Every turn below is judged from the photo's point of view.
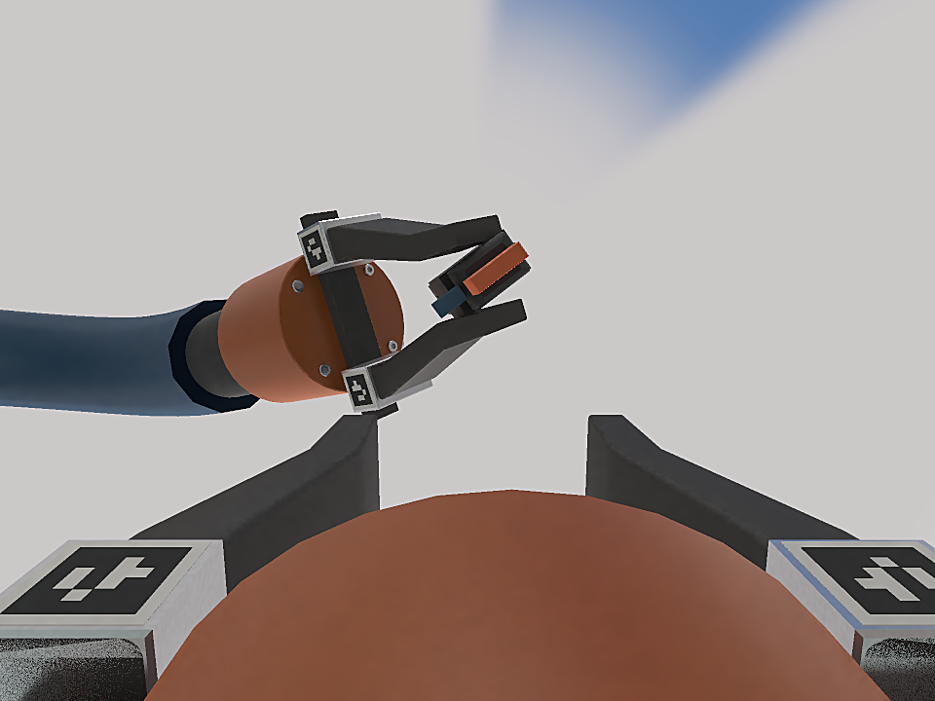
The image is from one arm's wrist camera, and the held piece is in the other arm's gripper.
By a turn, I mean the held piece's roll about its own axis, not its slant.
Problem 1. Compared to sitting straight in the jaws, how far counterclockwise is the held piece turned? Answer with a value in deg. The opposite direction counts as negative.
20
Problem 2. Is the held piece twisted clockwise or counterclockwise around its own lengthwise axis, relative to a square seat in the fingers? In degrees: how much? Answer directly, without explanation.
counterclockwise, 20°
